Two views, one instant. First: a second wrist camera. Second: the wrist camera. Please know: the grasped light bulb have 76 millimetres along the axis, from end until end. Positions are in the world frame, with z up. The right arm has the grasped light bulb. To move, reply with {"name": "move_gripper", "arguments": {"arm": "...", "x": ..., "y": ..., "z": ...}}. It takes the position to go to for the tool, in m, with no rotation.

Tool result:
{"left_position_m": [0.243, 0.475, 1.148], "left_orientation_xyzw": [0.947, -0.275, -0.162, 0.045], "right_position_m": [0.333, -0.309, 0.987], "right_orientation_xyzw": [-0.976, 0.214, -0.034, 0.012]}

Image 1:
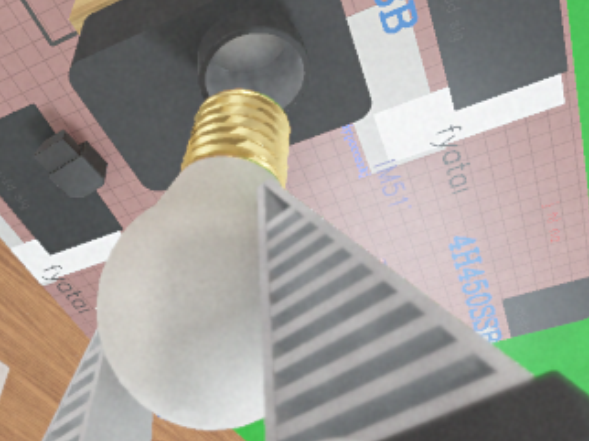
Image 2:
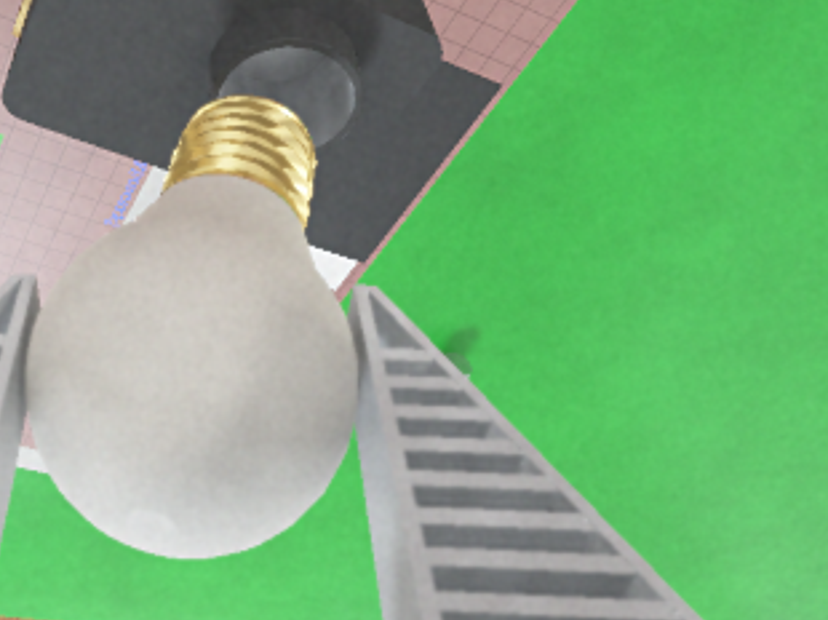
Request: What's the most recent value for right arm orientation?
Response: [-0.976, 0.214, -0.034, 0.012]
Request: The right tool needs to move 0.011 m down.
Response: {"name": "move_gripper", "arguments": {"arm": "right", "x": 0.333, "y": -0.309, "z": 0.976}}
